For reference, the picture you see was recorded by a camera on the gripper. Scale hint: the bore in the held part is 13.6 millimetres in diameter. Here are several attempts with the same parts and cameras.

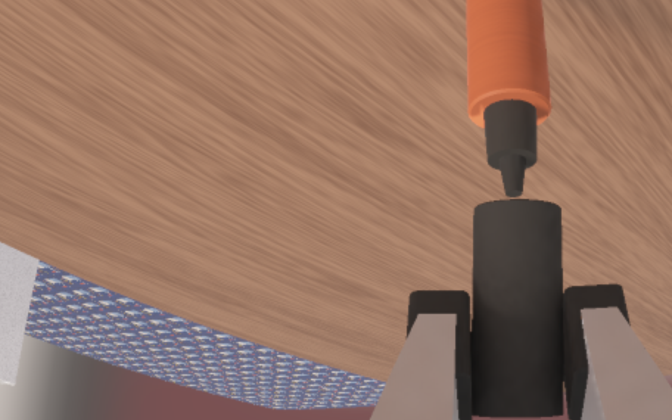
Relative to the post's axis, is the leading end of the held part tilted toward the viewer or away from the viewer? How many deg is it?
toward, 11.1°

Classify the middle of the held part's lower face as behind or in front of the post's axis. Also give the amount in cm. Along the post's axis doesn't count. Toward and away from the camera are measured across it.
in front, 1.36 cm

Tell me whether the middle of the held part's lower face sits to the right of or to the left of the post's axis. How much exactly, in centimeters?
right, 0.06 cm

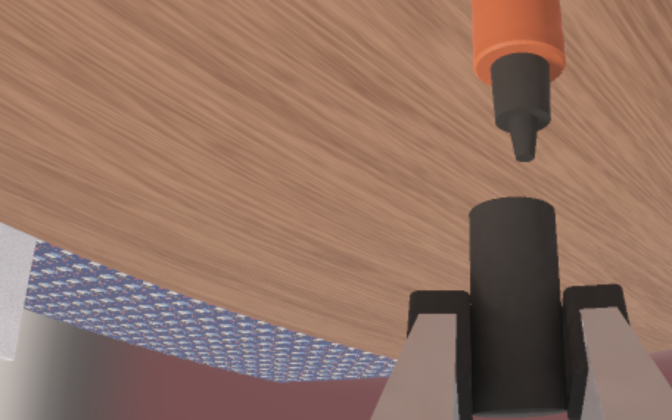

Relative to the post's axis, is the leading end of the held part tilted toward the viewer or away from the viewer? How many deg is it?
0.0°

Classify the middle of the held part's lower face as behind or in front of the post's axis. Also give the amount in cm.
behind, 0.88 cm

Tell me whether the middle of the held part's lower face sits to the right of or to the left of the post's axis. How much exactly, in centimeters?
left, 0.31 cm

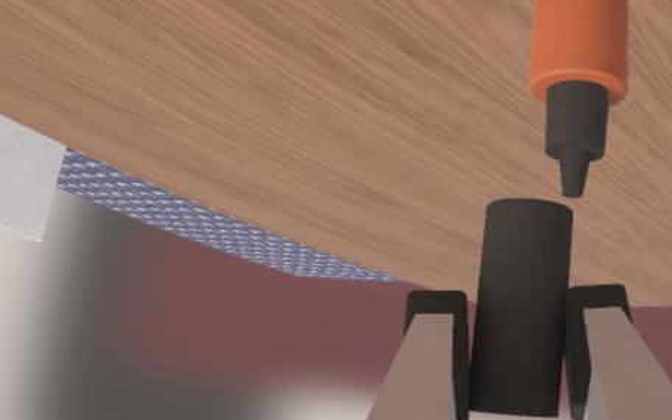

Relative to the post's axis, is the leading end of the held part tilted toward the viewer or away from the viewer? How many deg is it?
0.0°

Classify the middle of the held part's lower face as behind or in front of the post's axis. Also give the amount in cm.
behind, 1.05 cm

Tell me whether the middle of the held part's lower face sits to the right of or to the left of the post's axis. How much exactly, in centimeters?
left, 0.79 cm

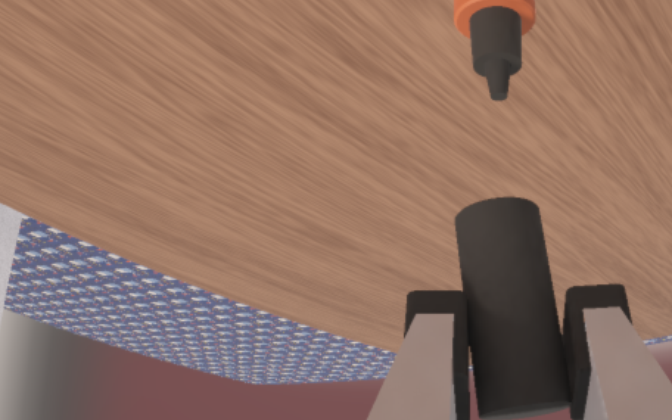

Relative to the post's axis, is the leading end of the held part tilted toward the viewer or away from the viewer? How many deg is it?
away, 2.2°

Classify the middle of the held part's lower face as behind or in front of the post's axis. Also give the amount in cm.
in front, 0.16 cm

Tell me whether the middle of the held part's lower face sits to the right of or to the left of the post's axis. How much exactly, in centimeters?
left, 0.16 cm

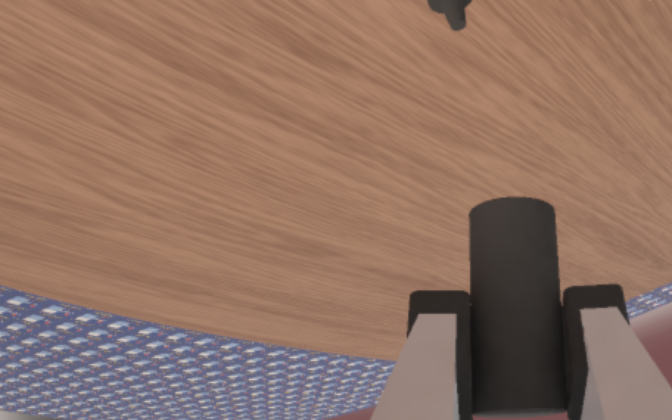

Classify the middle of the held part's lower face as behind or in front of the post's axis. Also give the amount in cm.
0.00 cm

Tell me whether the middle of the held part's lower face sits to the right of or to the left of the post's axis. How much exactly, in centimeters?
0.00 cm

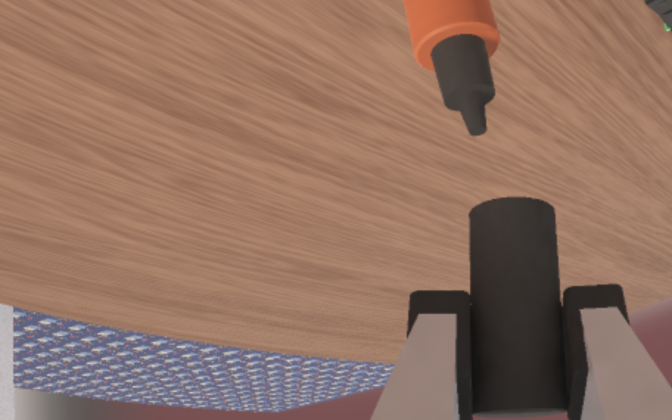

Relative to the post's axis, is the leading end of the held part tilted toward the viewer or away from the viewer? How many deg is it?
away, 1.7°

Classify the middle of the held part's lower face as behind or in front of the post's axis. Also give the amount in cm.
behind, 0.31 cm

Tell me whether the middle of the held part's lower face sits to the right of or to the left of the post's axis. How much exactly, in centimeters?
right, 0.27 cm

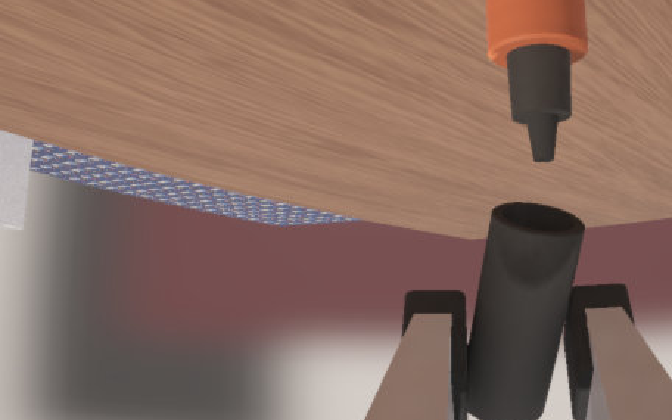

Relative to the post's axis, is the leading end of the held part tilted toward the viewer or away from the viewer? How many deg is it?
toward, 26.9°

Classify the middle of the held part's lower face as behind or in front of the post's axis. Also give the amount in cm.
behind, 0.05 cm

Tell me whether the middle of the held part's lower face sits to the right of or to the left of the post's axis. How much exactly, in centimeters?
left, 0.14 cm

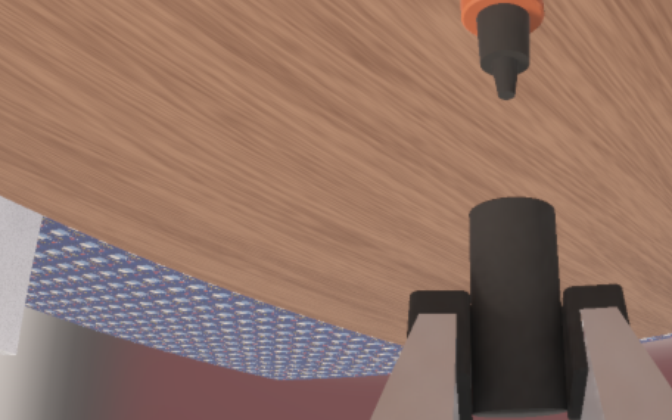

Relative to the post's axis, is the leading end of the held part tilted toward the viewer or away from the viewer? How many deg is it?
0.0°

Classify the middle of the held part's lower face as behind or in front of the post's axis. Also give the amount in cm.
0.00 cm

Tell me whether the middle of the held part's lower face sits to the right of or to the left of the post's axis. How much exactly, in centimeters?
0.00 cm
